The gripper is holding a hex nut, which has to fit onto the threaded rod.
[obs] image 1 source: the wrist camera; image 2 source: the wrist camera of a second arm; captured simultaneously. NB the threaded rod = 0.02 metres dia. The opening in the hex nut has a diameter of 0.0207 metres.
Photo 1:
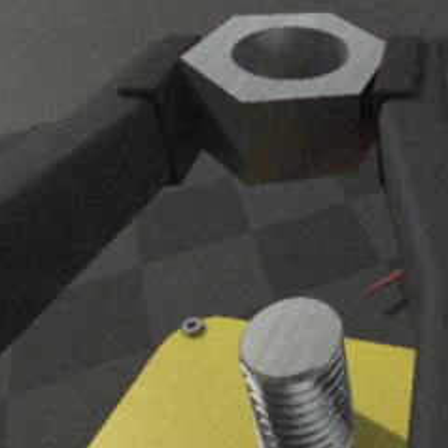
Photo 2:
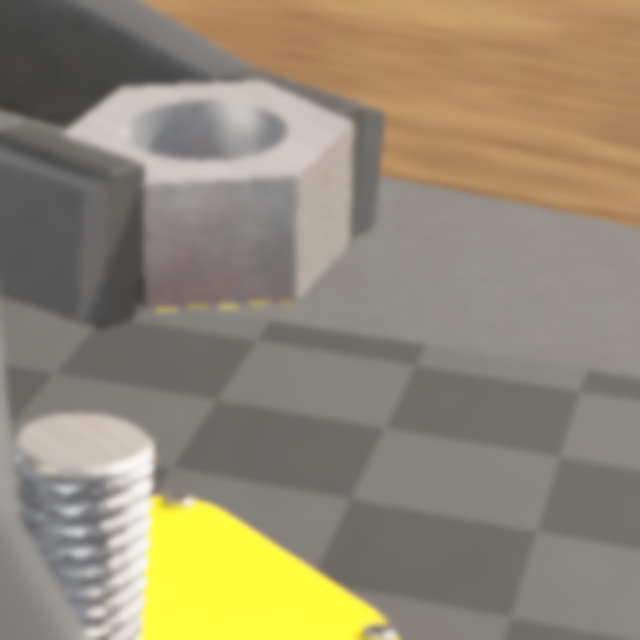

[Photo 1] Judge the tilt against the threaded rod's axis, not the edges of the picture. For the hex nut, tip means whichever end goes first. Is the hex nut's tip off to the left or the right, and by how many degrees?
The left, 6°
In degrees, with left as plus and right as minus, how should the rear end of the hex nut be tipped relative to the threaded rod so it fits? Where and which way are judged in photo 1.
+6°
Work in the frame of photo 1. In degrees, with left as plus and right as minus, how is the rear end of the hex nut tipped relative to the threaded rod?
-6°
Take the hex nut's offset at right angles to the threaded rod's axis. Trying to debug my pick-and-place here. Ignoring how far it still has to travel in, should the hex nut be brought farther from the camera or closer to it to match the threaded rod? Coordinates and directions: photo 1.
Closer
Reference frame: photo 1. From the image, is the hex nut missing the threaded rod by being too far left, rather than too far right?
No
